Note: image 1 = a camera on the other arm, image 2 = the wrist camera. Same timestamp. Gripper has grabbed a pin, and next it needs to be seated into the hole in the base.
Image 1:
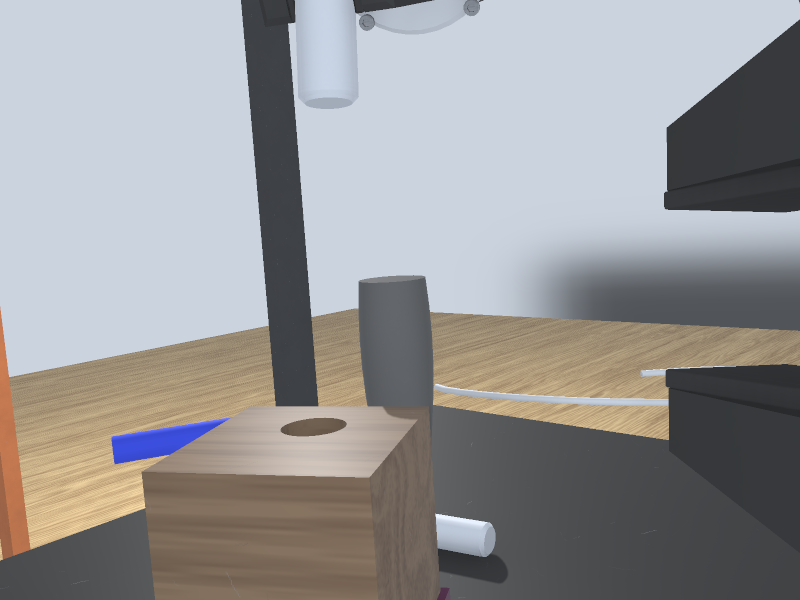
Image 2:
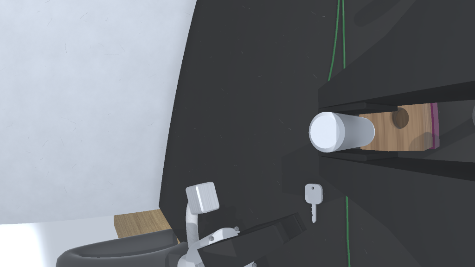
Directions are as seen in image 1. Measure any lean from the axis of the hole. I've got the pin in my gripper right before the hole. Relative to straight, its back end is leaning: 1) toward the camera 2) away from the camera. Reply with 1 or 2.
2
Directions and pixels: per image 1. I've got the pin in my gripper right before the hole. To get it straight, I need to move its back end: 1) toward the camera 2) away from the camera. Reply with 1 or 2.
1
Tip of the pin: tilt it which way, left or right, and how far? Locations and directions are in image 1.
2° to the right
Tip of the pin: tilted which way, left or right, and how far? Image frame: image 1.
2° to the left
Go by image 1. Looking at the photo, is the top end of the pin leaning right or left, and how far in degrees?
Right, 2°
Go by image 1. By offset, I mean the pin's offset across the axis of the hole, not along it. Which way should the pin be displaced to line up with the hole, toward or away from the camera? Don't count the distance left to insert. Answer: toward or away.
away
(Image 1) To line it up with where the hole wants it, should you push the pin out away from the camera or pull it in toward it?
Push out
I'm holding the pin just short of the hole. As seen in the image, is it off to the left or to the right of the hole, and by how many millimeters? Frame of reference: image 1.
To the right, 9 mm
